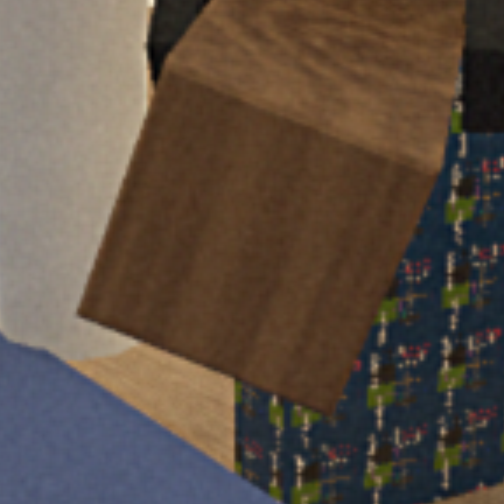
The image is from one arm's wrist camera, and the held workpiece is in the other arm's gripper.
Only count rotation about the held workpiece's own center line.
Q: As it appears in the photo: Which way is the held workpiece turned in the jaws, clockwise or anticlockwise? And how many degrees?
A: clockwise, 21°
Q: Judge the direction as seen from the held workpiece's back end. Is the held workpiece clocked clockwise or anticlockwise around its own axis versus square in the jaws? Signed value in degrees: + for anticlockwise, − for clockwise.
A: 21
